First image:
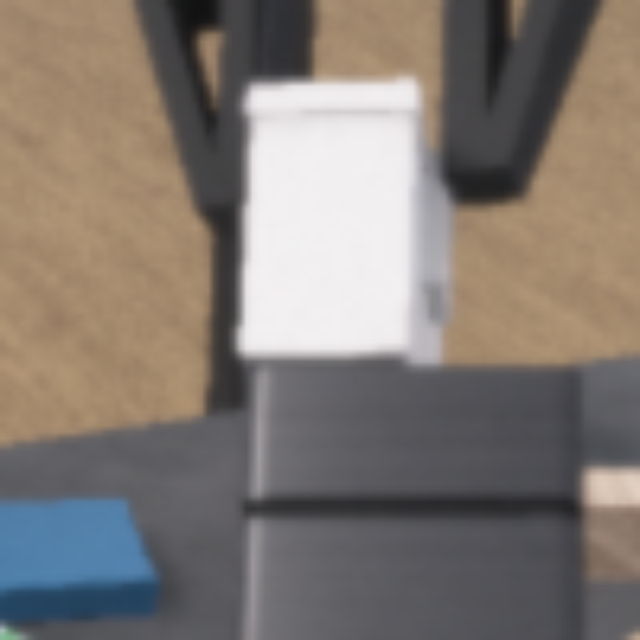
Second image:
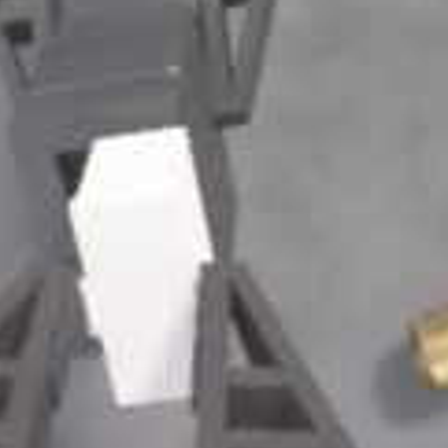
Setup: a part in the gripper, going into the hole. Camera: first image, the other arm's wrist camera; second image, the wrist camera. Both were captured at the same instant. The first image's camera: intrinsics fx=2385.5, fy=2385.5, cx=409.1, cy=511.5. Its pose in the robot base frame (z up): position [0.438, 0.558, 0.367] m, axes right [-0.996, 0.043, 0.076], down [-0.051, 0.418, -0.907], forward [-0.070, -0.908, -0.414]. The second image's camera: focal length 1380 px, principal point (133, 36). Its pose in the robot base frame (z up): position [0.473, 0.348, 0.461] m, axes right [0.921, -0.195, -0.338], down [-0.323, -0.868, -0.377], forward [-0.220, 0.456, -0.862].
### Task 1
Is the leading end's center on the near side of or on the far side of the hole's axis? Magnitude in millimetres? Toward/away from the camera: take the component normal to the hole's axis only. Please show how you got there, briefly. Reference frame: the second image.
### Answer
The second image: leading end at (160, 220), hole at (119, 233)
The first image: leading end at (345, 425), hole at (430, 464)
Let g be the gap along the axis, d the offset away from the second image's camera, and s the offset to the right in the second image
s ≈ 4.6 mm
In the second image it looks -2.6 mm out along the axis: 0.48 g + 0.88 d - 0.02 s = -2.6
In the first image it looks 2.6 mm out along the axis: 0.93 g - 0.32 d - 0.17 s = 2.6
Solving: g = 2.2 mm, d = -4.1 mm
Answer: near side, 4.1 mm

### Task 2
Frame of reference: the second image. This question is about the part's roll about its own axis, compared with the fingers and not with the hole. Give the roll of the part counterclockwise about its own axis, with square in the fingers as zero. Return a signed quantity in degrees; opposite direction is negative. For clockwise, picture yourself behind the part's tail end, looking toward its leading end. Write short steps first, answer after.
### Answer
Across its leading end, its midline runs from (117, 226) to (203, 214)
Square in the fingers, that would run from (116, 219) to (204, 222)
So it's rolled about 11° counterclockwise
Answer: 11

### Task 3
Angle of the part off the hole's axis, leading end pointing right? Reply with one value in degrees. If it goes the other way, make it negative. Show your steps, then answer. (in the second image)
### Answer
Leading end at (160, 220)
10 mm back along its center line: (152, 260)
If it were straight, that would be at (152, 260)
The difference has a component of 0.0 px left
At about 8.55 px/mm, that's 0.0 / 8.55 = 0.0 mm
Its tail end leans asin(0.0 / 10) = 0° that way
Answer: 0

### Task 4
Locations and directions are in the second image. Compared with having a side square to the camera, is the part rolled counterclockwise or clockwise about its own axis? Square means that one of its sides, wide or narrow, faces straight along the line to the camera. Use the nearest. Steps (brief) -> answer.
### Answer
Across its leading end, its midline runs from (117, 226) to (203, 214)
Square to the camera, that would run from (116, 212) to (203, 228)
So it's rolled about 21° counterclockwise
Answer: counterclockwise
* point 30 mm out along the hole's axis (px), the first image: (439, 86)
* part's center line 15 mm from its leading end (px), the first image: (352, 231)
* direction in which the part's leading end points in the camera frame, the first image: [-0.02, 0.94, -0.34]
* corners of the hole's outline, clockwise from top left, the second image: (53, 154), (142, 139), (184, 309), (98, 321)
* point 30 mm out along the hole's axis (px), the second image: (87, 366)
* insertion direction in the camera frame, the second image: [0.10, -0.34, 0.93]
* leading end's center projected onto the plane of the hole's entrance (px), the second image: (161, 212)
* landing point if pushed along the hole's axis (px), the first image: (344, 454)

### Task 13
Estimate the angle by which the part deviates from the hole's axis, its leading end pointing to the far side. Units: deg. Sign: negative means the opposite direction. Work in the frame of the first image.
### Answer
0

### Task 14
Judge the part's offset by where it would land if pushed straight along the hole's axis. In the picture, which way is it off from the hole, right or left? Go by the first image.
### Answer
left

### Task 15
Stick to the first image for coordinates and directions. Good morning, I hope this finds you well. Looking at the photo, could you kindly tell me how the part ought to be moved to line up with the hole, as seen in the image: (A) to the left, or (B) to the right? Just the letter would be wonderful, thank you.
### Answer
B
